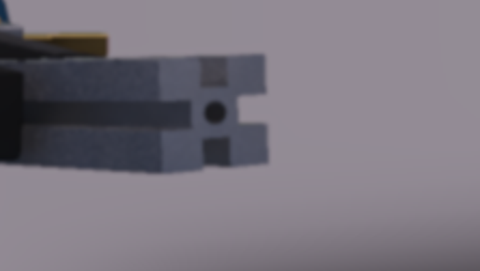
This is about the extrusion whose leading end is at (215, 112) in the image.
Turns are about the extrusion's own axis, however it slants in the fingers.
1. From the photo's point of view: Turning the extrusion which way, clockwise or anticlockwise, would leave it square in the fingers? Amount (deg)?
1.3 deg clockwise
